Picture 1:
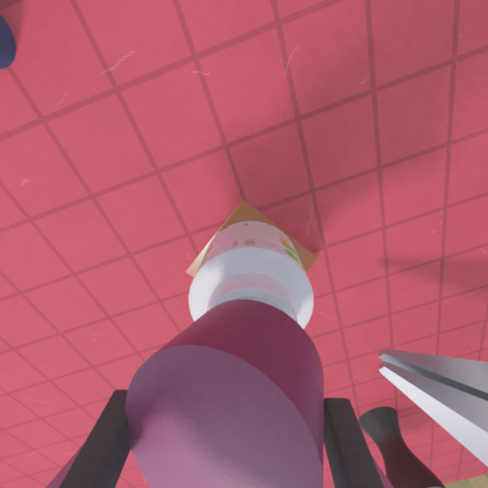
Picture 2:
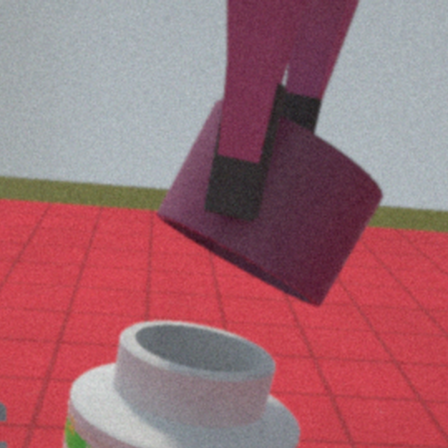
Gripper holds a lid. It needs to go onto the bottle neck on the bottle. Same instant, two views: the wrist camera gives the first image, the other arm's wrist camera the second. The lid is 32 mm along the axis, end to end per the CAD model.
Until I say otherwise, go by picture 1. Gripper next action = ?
Tilt the lid's rear end 17.1° right and 14.9° away from the camera, pivoting on its leading end. Move the lid 5.8 mm away from the camera. Then slide it straight on.
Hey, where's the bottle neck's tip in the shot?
(250, 329)
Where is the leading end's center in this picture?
(250, 366)
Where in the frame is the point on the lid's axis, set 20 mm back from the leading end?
(229, 409)
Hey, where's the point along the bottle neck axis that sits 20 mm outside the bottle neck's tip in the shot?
(250, 364)
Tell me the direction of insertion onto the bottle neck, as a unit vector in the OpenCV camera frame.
[0.03, -0.37, 0.93]
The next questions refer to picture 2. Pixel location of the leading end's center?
(238, 262)
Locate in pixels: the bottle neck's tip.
(199, 346)
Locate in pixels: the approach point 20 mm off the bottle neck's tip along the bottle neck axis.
(213, 278)
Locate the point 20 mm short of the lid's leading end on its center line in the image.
(275, 194)
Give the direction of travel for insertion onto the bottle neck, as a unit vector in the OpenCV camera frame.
[-0.19, 0.90, 0.39]
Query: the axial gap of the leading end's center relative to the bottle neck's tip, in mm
25.9
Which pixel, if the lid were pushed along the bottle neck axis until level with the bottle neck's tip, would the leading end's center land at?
(218, 352)
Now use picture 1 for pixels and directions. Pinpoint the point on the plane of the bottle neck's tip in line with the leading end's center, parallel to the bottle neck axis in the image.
(250, 319)
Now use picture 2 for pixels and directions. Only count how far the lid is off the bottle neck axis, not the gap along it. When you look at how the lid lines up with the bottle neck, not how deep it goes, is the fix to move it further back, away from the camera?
Yes
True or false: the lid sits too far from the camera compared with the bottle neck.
False
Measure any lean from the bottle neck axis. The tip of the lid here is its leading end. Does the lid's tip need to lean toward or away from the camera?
It needs to lean away from the camera.
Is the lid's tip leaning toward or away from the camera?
It's leaning toward the camera.
